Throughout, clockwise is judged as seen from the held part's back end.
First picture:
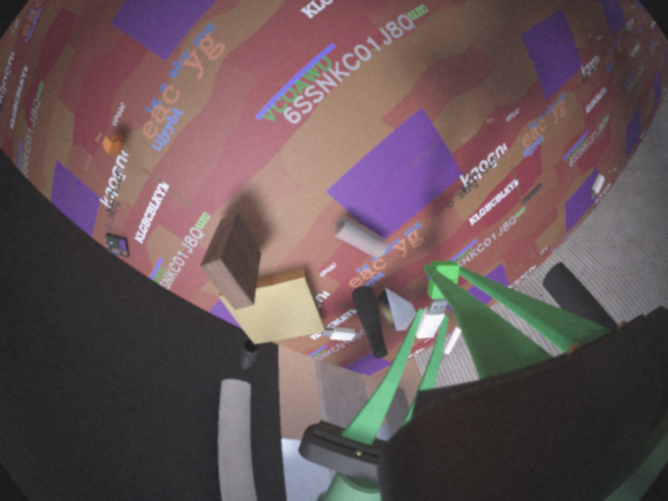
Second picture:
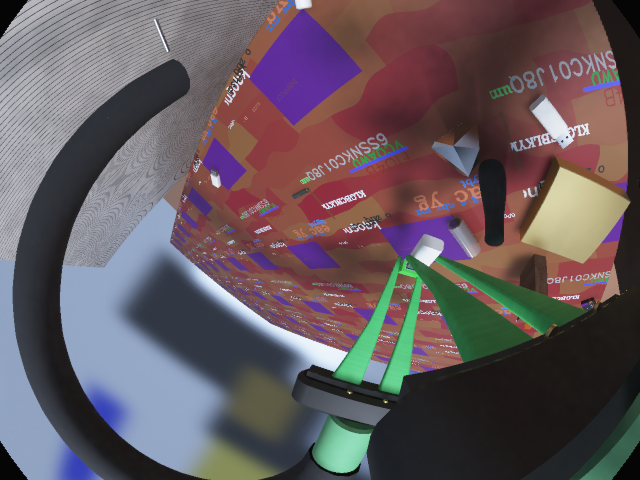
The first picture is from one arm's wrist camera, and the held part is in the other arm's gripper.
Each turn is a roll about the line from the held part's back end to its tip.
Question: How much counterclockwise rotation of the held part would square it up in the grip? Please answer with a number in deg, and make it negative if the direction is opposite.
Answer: 24
